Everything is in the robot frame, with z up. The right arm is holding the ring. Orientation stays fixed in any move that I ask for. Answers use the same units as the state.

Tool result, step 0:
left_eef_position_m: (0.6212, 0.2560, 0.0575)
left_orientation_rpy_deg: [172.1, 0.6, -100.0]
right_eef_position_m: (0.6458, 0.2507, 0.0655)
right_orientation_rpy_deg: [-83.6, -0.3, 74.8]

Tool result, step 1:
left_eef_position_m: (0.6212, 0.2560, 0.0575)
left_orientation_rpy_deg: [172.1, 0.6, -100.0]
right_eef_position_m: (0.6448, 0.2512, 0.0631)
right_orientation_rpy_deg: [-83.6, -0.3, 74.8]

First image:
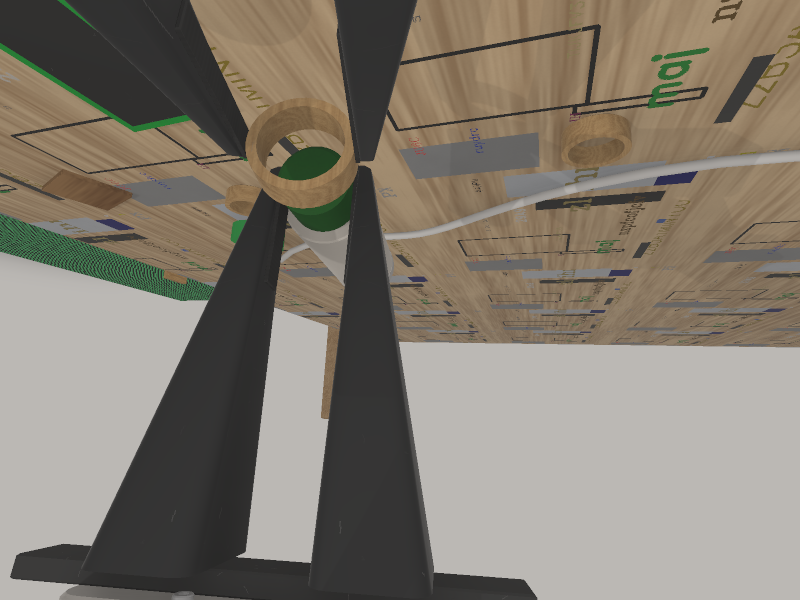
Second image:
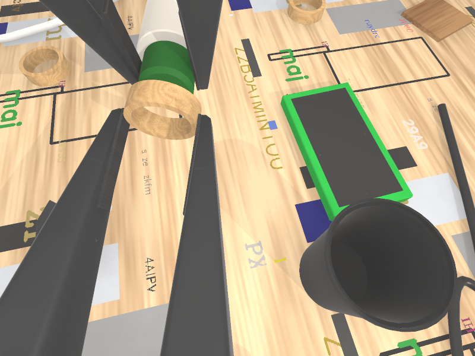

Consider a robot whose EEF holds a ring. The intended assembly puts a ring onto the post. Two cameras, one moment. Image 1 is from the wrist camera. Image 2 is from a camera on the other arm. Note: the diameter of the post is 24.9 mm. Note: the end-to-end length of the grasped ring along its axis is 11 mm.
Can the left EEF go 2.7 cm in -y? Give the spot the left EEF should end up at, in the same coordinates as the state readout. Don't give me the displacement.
(0.6212, 0.2290, 0.0575)

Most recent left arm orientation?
[172.1, 0.6, -100.0]
